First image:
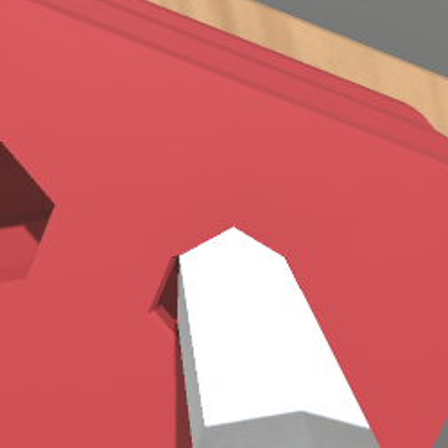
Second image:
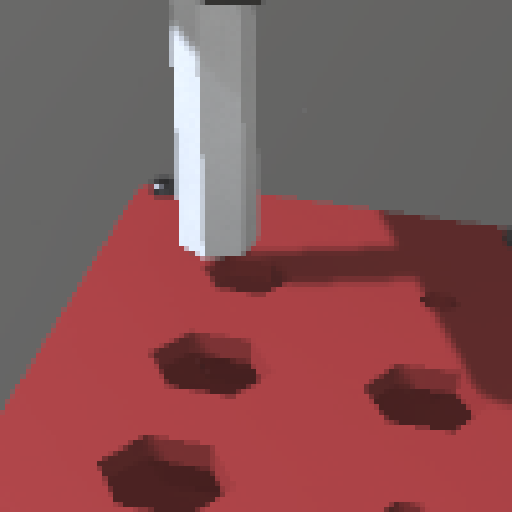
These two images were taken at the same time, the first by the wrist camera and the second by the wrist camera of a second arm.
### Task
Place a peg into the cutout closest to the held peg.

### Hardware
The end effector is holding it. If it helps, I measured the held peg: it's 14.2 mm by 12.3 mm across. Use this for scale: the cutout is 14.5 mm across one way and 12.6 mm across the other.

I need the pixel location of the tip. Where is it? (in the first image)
(230, 285)
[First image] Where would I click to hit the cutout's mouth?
(212, 304)
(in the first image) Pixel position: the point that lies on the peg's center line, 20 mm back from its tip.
(253, 365)
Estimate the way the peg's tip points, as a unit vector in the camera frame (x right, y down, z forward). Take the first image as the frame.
[-0.07, -0.07, 1.00]
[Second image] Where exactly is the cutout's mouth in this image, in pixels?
(246, 273)
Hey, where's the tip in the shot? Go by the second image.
(219, 242)
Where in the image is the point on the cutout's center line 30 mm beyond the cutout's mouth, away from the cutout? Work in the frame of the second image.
(260, 119)
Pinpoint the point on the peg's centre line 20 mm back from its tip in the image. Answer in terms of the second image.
(216, 138)
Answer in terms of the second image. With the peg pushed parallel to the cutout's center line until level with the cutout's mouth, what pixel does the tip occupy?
(217, 269)
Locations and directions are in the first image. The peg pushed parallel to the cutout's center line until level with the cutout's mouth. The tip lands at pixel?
(227, 265)
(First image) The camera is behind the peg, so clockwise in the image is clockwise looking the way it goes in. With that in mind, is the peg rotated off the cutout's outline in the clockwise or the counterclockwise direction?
It's rotated off in the counterclockwise direction.
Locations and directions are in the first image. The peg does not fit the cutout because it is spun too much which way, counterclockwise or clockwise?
counterclockwise
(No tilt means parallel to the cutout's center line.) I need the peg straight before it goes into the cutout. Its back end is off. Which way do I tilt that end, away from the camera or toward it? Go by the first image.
Away from the camera.
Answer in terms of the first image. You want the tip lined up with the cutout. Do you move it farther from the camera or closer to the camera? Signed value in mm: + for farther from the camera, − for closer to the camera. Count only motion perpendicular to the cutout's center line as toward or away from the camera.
4.8
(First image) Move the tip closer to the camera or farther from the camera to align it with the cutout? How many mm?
4.8 mm farther
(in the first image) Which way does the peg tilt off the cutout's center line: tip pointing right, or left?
left
